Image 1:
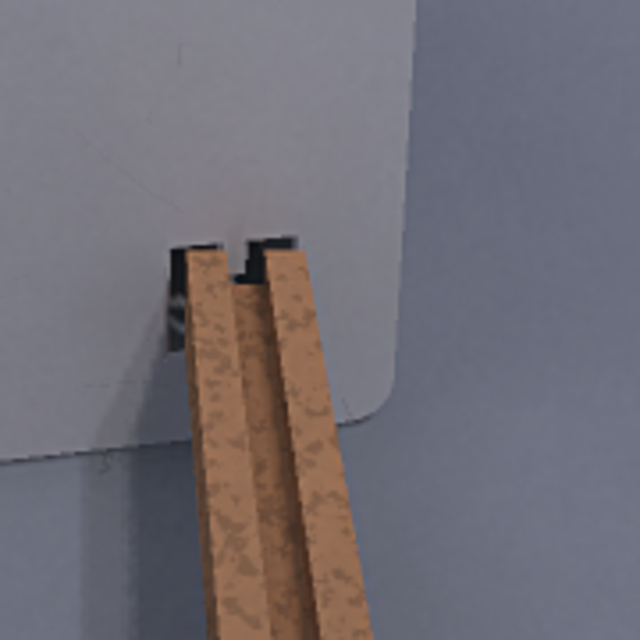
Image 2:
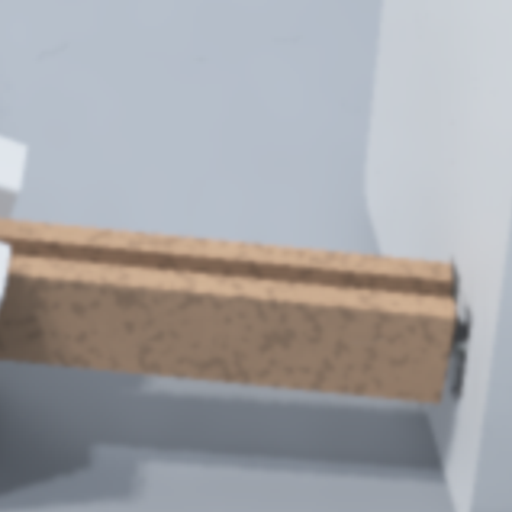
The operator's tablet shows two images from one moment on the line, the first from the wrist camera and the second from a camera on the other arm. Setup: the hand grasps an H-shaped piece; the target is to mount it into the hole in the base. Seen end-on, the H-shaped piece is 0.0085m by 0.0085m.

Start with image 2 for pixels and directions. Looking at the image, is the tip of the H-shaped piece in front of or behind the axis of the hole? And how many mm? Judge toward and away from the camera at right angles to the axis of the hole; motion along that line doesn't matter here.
in front, 0.9 mm
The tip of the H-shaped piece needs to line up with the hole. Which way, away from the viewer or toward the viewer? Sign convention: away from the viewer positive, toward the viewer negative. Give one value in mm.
0.9
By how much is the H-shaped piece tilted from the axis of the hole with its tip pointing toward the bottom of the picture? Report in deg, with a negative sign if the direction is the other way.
6
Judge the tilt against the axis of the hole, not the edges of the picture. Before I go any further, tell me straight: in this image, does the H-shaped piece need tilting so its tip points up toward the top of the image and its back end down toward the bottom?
Yes
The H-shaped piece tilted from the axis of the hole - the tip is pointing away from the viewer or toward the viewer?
toward
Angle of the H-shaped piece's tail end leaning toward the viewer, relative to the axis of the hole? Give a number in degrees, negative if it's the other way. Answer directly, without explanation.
-5
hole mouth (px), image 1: [231, 298]
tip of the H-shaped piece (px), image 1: [244, 299]
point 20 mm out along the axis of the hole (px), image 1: [301, 540]
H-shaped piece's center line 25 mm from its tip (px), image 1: [282, 606]
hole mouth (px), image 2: [455, 334]
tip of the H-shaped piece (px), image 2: [446, 333]
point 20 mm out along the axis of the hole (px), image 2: [214, 337]
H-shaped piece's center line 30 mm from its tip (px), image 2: [84, 297]
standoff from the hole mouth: 0.9 mm
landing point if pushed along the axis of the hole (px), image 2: [457, 332]
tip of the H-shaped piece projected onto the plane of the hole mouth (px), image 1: [241, 290]
